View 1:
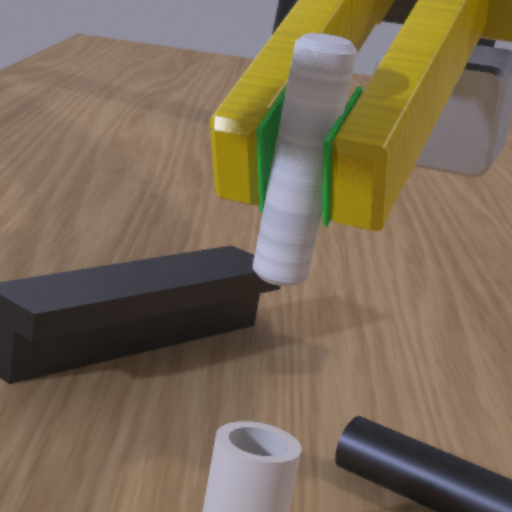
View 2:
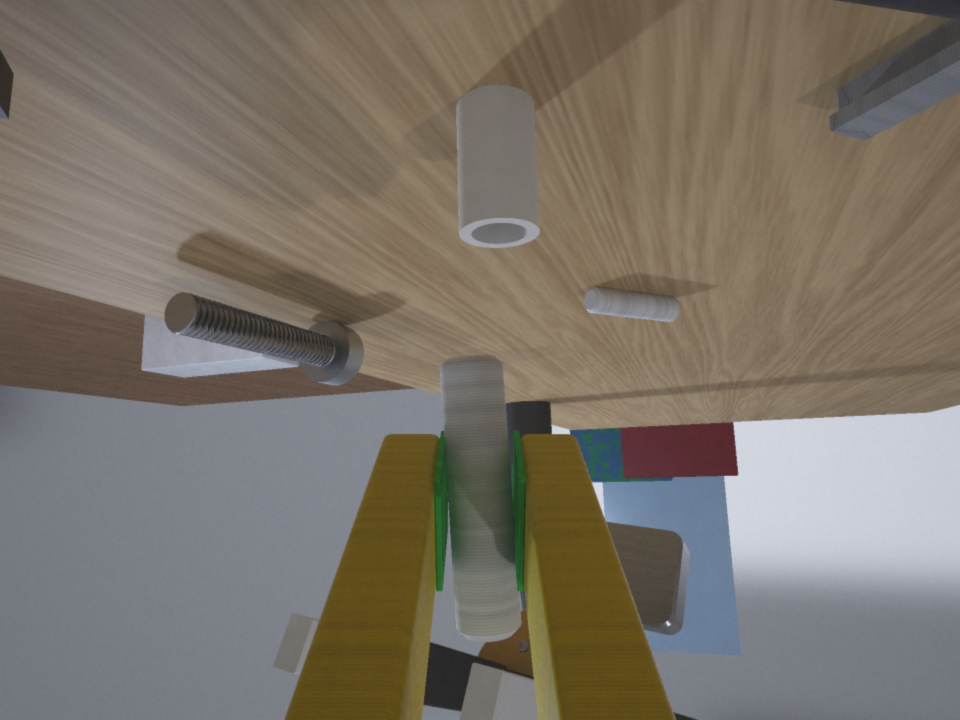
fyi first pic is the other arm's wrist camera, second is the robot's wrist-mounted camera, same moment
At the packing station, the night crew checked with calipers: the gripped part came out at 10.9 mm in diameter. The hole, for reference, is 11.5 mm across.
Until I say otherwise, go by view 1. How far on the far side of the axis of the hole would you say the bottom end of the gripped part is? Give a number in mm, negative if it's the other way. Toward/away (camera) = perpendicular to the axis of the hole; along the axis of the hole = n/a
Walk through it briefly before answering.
View 1: leading end at (279, 276), hole at (258, 441)
View 2: leading end at (470, 357), hole at (499, 233)
Let g be the gap along the axis, d the offset away from view 1's camera, and s the offset to the right in view 1
s ≈ -2.0 mm
In view 1 it looks 32.2 mm out along the axis: 0.9 g + 0.44 d = 32.2
In view 2 it looks 20.9 mm out along the axis: 0.93 g - 0.35 d - 0.09 s = 20.9
Solving: g = 28.2 mm, d = 15.6 mm
Answer: 15.6

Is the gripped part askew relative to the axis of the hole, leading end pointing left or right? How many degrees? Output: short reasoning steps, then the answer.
Leading end at (279, 276)
30 mm back along its center line: (309, 128)
If it were straight, that would be at (307, 124)
The difference has a component of 2.4 px right
At about 5.49 px/mm, that's 2.4 / 5.49 = 0.4 mm
Its tail end leans asin(0.4 / 30) = 1° that way, so its leading end points left
Answer: left, 1°

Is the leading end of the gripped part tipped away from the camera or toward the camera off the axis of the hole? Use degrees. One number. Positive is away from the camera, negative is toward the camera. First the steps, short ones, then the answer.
If it were straight, the gripped part would be seen about 73° from end-on
It's seen about 67° from end-on
Its tail end leans 73 - 67 = 6° toward the camera, so its leading end points away from the camera
Answer: 6

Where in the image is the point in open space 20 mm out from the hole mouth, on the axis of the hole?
(277, 345)

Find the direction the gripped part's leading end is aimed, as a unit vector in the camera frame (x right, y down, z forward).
[-0.12, 0.89, 0.45]

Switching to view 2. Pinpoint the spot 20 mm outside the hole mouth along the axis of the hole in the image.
(502, 329)

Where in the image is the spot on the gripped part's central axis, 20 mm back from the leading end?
(478, 474)

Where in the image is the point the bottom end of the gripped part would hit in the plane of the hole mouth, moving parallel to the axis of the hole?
(466, 204)

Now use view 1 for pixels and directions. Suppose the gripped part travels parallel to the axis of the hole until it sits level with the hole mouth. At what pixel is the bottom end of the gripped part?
(254, 405)

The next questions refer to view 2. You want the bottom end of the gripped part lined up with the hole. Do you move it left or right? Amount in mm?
right, 6.1 mm

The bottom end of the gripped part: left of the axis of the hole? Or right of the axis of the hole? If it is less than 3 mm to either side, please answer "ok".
left
